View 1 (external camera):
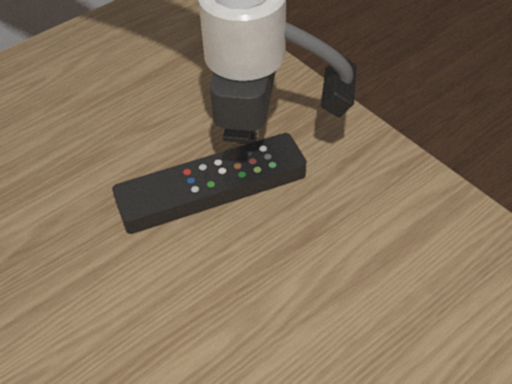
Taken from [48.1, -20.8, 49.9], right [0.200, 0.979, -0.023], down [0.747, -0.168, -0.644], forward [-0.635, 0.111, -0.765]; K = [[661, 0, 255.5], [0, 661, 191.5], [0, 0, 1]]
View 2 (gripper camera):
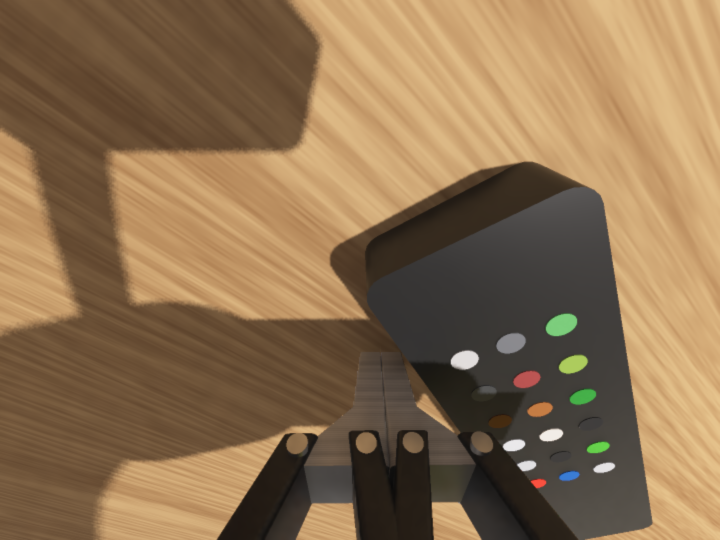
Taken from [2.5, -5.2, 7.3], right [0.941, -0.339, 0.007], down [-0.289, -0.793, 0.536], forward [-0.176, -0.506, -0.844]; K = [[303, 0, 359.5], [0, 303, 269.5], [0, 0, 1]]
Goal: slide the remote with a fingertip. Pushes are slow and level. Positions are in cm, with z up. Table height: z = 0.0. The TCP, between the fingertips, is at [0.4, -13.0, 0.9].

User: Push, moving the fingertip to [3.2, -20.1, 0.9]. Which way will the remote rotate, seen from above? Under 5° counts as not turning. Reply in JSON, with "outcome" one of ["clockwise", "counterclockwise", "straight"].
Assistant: {"outcome": "straight"}
